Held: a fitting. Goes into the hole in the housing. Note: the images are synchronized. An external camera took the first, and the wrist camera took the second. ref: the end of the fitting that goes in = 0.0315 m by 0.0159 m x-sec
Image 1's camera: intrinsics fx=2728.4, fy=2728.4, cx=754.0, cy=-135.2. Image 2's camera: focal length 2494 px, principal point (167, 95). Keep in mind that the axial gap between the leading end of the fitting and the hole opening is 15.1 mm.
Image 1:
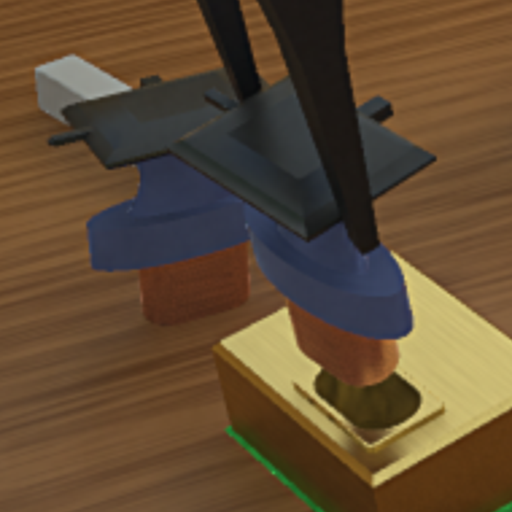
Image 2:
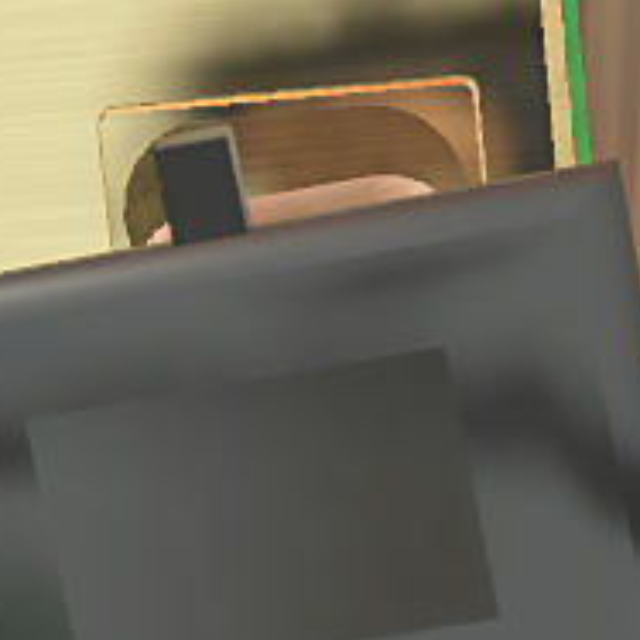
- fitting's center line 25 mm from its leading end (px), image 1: (329, 272)
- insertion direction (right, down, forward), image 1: [0.11, 0.88, 0.45]
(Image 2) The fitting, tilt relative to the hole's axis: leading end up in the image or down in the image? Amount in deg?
2° up
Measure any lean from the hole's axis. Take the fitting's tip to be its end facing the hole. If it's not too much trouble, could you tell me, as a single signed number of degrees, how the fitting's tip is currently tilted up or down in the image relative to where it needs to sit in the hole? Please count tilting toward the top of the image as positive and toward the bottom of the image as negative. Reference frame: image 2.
+2°
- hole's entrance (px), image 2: (294, 205)
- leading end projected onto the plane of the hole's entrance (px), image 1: (359, 401)
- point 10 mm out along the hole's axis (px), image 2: (283, 226)
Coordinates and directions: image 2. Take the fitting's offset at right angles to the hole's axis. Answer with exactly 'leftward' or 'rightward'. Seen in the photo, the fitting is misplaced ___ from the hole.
rightward
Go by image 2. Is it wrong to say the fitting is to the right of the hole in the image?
No
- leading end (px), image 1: (348, 352)
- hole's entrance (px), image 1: (367, 391)
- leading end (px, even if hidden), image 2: (302, 271)
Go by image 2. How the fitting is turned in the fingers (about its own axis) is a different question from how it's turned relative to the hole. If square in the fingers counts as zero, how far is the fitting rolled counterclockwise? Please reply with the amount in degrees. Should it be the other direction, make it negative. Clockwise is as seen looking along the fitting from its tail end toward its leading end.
13
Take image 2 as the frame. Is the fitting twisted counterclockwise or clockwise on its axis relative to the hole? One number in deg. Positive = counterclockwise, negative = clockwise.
5
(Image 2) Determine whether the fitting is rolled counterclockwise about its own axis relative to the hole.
yes
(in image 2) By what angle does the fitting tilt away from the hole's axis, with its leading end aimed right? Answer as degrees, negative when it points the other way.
-3
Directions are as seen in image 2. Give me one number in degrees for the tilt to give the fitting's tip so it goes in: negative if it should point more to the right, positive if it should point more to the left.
-3°
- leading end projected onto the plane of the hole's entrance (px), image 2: (317, 237)
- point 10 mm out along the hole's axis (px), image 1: (359, 359)
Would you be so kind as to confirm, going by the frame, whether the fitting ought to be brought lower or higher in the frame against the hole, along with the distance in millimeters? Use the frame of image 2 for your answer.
Higher, 3 mm
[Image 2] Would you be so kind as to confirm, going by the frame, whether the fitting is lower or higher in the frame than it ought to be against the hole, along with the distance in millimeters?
Lower, 3 mm
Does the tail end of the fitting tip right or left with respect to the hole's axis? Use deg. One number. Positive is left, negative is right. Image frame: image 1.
1
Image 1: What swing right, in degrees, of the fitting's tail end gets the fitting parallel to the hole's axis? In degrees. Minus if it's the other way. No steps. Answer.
1
